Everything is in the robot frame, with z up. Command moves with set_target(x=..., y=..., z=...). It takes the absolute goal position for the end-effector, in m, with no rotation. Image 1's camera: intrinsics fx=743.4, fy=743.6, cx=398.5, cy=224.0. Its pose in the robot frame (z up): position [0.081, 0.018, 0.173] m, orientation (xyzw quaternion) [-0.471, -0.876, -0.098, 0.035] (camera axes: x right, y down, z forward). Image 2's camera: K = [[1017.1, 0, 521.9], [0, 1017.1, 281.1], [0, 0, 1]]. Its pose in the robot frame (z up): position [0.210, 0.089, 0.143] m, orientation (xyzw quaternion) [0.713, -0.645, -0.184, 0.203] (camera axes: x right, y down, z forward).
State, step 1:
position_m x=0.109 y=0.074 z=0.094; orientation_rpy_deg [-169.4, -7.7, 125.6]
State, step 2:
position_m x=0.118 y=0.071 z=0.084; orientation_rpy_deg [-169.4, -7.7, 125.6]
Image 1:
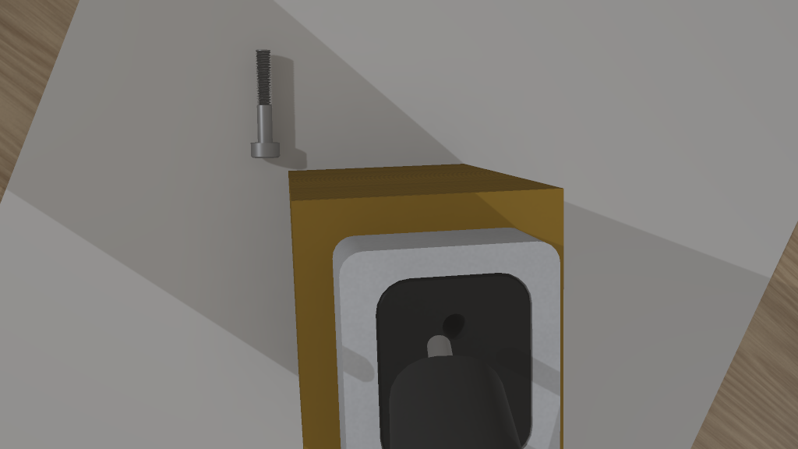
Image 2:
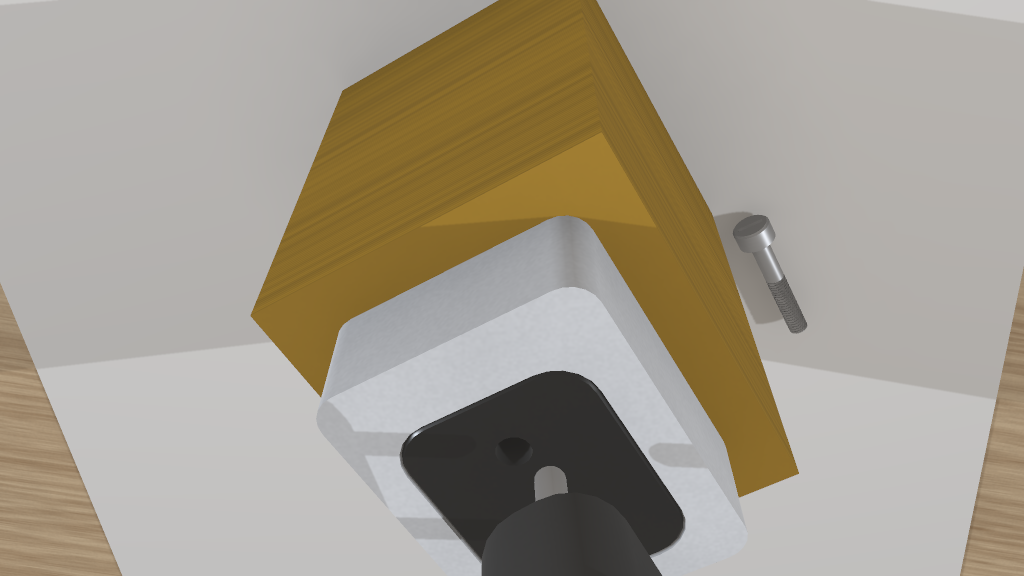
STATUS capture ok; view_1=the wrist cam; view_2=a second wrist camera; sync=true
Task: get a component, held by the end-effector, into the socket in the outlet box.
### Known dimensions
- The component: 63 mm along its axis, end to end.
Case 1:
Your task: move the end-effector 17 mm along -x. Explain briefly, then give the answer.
Now at x=0.118 y=0.071 z=0.084
Move by x=-0.017 y=0.000 z=0.000
x: 0.118 - 0.017 = 0.101
y: 0.071 + 0.000 = 0.071
z: 0.084 + 0.000 = 0.084
Answer: set_target(x=0.101, y=0.071, z=0.084)
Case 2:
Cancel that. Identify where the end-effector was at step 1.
x=0.109 y=0.074 z=0.094
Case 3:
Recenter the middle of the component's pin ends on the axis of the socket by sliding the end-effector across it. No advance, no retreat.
set_target(x=0.115, y=0.076, z=0.084)
